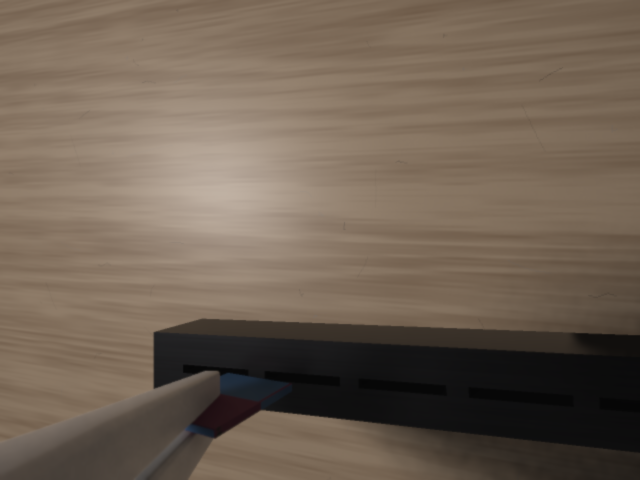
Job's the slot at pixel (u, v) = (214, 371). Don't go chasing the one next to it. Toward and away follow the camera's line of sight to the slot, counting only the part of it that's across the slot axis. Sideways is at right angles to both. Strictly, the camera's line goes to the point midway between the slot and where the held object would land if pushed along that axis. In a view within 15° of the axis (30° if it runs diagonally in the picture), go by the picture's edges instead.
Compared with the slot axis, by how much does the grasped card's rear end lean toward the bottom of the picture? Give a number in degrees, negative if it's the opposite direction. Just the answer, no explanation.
-6
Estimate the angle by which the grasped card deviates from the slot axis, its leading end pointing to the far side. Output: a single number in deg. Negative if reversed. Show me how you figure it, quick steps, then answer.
If it were straight, the grasped card would be seen about 31° from end-on
It's seen about 40° from end-on
Its rear end leans 40 - 31 = 9° to the far side, so its leading end points to the near side
Answer: -9
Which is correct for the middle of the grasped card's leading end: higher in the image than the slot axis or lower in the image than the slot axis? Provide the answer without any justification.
lower
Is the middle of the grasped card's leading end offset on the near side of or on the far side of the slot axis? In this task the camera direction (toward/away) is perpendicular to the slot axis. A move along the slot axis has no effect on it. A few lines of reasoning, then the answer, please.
Leading end at (258, 381), slot at (214, 371)
Gap along the axis ≈ 5.4 mm
Pushed straight in, it lands at (266, 375)
Its miss has a component of 43.1 px to the near side
Scale that way ≈ 2.74 px/mm
Offset = 43.1 / 2.74 = 15.7 mm
Answer: near side
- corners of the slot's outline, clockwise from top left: (183, 364), (248, 369), (248, 378), (183, 372)
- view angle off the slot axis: 35 degrees
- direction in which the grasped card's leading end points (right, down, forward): [0.47, 0.02, 0.88]
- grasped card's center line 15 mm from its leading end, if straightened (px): (234, 399)
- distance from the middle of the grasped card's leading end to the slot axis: 18.7 mm
